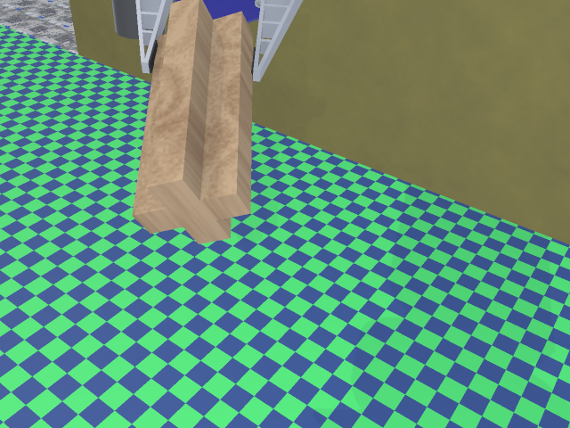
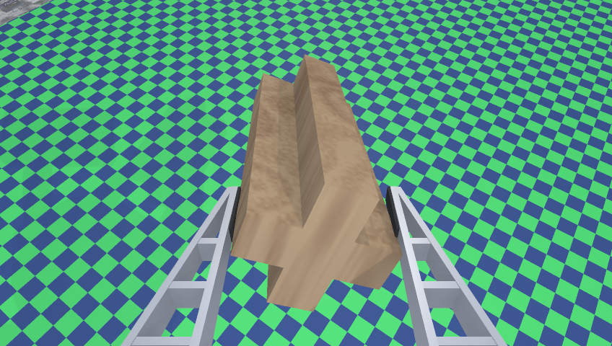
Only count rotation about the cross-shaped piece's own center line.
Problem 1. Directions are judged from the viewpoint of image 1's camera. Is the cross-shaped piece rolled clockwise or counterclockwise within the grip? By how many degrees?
Counterclockwise, 22°
